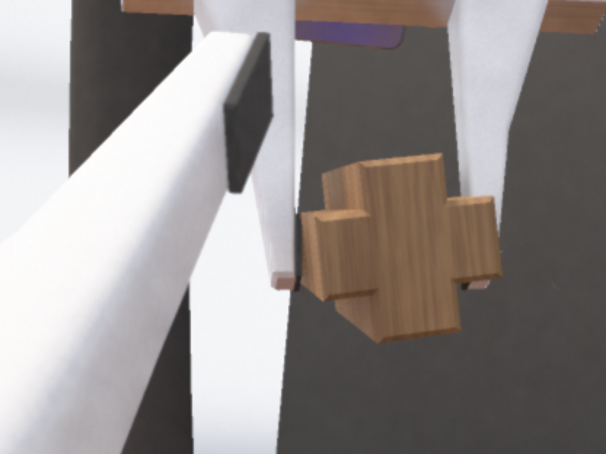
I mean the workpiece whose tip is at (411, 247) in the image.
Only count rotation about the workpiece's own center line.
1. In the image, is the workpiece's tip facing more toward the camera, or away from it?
toward

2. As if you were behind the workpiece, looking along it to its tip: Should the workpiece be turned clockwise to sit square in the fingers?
no

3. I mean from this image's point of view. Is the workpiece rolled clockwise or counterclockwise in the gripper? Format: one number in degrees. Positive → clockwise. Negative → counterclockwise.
-7.0
